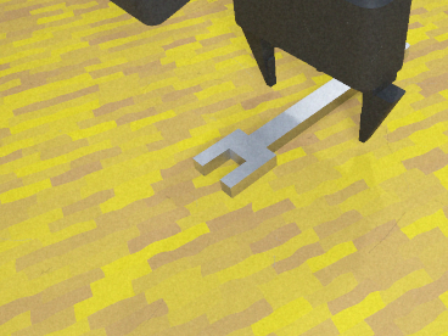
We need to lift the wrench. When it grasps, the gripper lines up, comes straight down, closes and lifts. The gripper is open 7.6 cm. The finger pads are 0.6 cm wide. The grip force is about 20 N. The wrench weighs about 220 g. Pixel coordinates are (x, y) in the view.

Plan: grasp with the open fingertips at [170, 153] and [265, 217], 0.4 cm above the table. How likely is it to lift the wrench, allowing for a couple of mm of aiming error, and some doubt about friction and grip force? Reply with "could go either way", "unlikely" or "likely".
could go either way
